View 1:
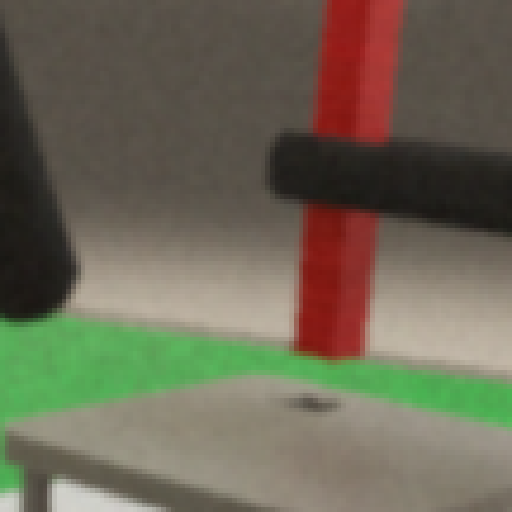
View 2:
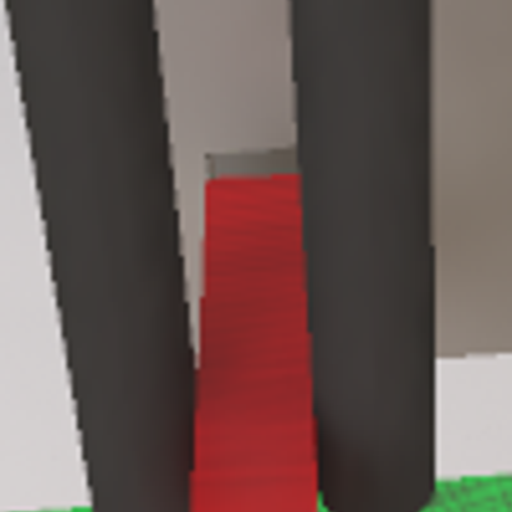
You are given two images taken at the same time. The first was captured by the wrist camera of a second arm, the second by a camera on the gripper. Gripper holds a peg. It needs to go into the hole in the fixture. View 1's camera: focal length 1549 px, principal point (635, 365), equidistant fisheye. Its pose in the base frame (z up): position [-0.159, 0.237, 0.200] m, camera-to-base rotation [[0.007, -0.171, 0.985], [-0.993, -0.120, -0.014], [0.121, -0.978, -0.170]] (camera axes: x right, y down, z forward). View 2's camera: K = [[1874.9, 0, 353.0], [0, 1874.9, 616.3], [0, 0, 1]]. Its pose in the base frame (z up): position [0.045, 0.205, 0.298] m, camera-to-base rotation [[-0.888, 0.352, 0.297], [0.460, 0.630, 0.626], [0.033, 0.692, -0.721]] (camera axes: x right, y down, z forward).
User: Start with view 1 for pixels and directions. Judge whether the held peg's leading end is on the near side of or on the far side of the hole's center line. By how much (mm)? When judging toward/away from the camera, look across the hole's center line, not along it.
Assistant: near side, 1.7 mm
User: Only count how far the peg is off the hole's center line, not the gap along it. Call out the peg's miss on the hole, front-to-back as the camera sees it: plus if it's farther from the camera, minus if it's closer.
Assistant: -1.7 mm
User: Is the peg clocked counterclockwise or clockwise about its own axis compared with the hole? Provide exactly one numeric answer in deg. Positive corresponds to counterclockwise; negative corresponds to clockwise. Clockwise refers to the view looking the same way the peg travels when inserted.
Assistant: -2
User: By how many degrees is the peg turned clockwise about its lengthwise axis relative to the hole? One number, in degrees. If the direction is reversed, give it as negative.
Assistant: 2
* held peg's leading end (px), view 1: (328, 355)
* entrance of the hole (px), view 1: (310, 403)
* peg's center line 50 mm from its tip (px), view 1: (359, 51)
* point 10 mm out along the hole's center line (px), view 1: (315, 344)
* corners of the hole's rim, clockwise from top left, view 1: (273, 401), (304, 394), (348, 405), (317, 412)
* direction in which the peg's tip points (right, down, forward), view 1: [-0.12, 0.98, 0.17]
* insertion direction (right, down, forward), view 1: [-0.12, 0.98, 0.17]
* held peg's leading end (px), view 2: (259, 218)
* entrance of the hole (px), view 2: (262, 194)
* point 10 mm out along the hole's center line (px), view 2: (261, 253)
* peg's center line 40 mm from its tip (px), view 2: (257, 509)
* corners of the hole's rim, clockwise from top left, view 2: (208, 156), (305, 147), (314, 232), (220, 240)
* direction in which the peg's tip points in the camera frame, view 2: [-0.03, -0.69, 0.72]
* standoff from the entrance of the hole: 8.6 mm
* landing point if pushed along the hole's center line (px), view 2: (259, 168)
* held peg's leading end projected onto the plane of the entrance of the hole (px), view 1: (324, 406)
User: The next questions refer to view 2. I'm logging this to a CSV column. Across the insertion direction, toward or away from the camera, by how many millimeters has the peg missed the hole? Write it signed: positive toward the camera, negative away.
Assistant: 2.8
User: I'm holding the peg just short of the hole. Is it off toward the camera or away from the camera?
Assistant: It's off toward the camera.
